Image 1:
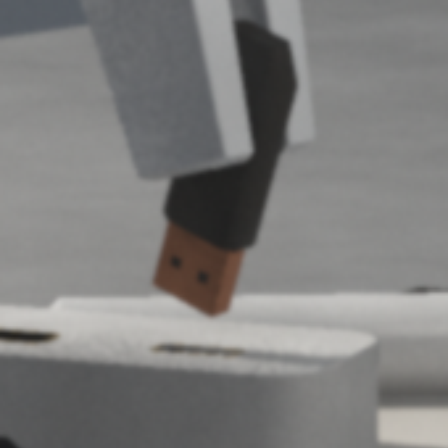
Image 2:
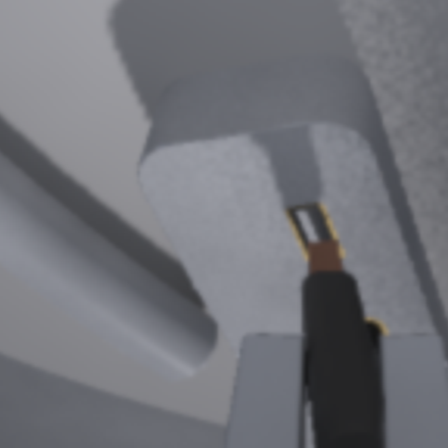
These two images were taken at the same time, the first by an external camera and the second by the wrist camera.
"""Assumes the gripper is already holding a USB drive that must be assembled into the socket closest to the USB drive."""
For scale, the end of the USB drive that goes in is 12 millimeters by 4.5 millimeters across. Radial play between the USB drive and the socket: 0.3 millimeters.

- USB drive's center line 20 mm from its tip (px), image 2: (334, 343)
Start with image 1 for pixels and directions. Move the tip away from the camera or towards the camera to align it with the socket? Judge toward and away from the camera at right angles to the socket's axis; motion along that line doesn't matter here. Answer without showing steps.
away
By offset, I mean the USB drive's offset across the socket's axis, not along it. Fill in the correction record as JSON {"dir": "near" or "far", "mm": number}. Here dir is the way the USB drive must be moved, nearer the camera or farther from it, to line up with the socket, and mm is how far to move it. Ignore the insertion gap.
{"dir": "far", "mm": 0.9}
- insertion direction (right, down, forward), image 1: [0.04, 0.98, 0.22]
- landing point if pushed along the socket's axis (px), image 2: (324, 235)
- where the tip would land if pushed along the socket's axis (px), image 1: (189, 351)
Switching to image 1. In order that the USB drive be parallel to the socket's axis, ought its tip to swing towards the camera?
yes
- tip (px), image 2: (323, 273)
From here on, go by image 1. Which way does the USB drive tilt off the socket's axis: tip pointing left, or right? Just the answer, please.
left
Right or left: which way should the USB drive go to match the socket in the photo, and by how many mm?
Right, 1.2 mm
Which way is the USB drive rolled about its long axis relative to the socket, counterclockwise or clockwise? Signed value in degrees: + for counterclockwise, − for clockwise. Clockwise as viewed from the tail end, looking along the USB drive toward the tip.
-14.6
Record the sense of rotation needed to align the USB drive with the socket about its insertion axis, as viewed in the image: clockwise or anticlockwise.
anticlockwise
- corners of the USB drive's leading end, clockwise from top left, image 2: (307, 240), (338, 239), (339, 305), (309, 306)
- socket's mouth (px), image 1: (197, 350)
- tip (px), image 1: (190, 298)
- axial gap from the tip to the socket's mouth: 8.2 mm
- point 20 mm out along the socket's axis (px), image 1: (198, 221)
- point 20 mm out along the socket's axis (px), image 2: (311, 331)
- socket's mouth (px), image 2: (315, 234)
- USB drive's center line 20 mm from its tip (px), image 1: (220, 183)
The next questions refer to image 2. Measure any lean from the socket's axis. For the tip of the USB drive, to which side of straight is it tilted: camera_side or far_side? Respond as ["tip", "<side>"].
["tip", "far_side"]
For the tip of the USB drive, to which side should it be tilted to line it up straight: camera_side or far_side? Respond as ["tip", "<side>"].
["tip", "camera_side"]
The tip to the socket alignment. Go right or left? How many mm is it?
1.4 mm left
